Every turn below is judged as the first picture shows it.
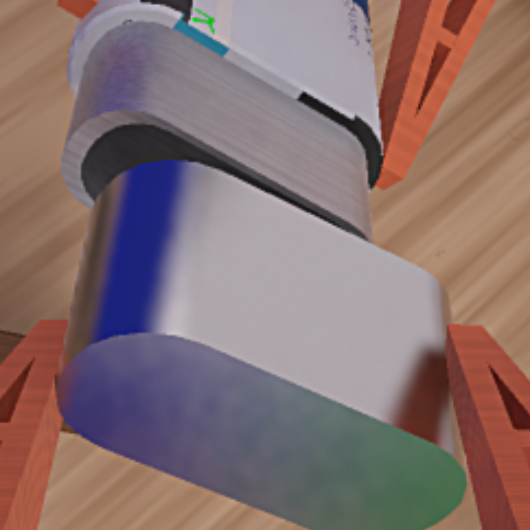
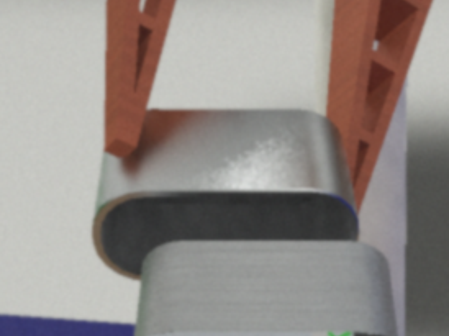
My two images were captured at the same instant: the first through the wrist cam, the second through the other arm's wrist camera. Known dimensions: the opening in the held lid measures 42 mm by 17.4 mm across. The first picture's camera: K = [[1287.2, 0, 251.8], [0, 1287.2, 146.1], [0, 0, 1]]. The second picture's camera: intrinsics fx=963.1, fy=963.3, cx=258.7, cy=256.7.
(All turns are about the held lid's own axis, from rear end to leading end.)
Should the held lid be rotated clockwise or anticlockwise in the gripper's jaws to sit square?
Anticlockwise
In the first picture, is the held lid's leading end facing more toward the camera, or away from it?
Away
